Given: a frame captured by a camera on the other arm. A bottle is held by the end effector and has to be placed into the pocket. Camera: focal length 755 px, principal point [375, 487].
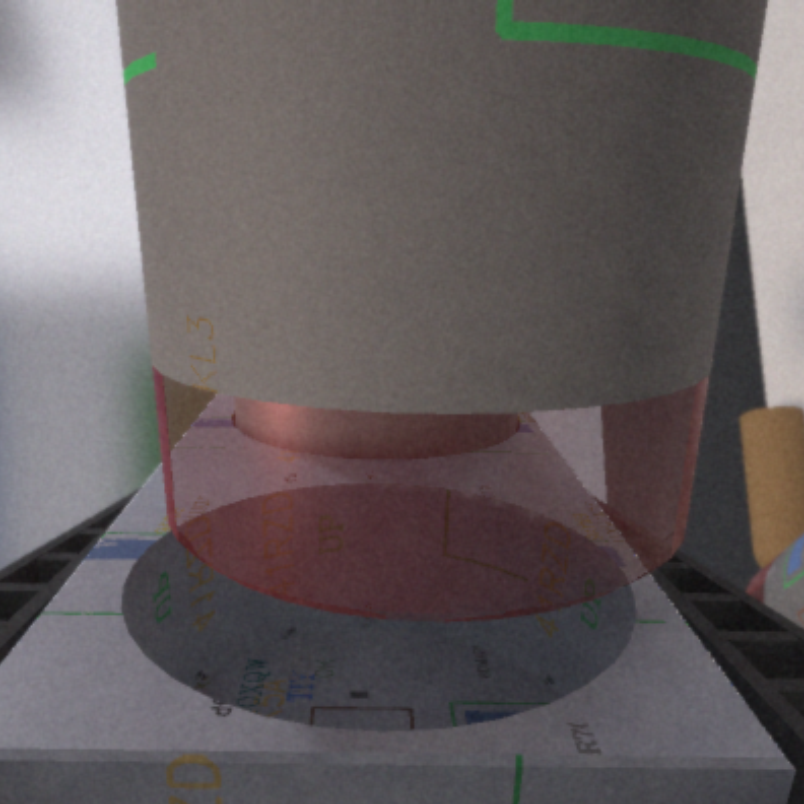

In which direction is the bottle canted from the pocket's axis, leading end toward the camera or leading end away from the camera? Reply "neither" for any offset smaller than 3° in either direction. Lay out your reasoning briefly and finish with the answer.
If it were straight, the bottle would be seen about 68° from end-on
It's seen about 69° from end-on
Its tail end leans 69 - 68 = 1° away from the camera, so its leading end points toward the camera
=> neither
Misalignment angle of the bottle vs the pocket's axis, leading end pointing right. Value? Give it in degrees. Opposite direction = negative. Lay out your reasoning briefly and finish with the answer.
Leading end at [421, 504]
50 mm back along its center line: [432, 74]
If it were straight, that would be at [440, 73]
The difference has a component of 7.8 px left
At about 9.3 px/mm, that's 7.8 / 9.3 = 0.8 mm
Its tail end leans asin(0.8 / 50) = 1° that way, so its leading end points right
=> +1
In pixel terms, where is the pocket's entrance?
[379, 569]
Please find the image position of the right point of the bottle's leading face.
[653, 509]
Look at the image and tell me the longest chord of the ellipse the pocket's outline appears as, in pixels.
513 px
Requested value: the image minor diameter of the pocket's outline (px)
245 px
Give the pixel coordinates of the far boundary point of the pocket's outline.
[386, 483]
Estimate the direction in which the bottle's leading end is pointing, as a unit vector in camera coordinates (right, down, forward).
[0.00, 0.94, 0.34]
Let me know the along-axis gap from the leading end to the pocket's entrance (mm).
9.2 mm
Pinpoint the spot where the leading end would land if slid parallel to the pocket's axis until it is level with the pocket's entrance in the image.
[418, 568]
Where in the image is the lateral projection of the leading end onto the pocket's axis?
[380, 506]
